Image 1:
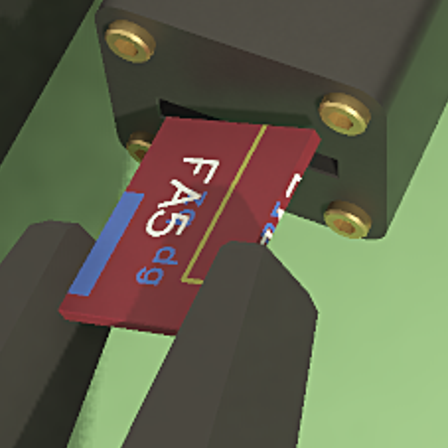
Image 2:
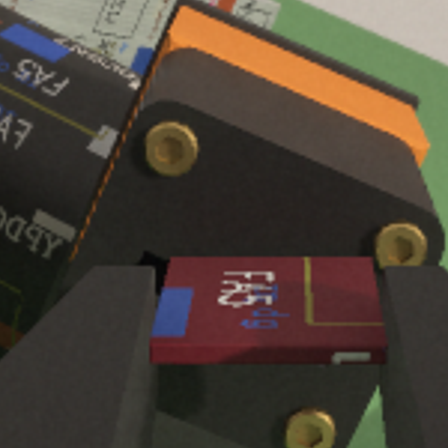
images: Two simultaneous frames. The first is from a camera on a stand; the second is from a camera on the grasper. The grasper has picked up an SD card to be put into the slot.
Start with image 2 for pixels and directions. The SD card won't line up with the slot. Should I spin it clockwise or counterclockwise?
Spin it 24.0° clockwise.

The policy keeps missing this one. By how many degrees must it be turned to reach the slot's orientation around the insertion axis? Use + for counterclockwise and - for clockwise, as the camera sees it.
-24.0°

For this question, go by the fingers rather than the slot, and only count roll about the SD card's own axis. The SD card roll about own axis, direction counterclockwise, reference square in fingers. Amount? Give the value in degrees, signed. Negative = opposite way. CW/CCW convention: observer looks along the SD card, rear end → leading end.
0.0

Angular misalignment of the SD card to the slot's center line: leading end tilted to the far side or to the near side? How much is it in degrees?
far side, 0.2 deg

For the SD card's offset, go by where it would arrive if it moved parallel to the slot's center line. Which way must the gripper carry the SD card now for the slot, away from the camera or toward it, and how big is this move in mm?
Away from the camera, 7 mm.

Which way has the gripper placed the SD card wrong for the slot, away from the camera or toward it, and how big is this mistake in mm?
Toward the camera, 7 mm.

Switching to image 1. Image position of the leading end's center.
(242, 126)

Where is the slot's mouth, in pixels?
(246, 138)

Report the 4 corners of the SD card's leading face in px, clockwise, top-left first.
(167, 115), (315, 128), (321, 138), (174, 125)

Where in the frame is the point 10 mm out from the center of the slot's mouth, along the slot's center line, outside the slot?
(215, 196)

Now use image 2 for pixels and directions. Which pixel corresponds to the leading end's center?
(271, 264)

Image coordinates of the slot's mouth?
(235, 309)

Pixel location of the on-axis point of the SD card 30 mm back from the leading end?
(268, 348)

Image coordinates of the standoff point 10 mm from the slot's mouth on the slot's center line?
(233, 336)

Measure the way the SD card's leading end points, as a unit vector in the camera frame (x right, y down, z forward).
[0.01, -0.19, 0.98]

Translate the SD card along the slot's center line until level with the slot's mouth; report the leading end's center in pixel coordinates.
(271, 257)

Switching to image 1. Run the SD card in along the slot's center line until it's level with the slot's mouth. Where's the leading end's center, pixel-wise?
(252, 108)
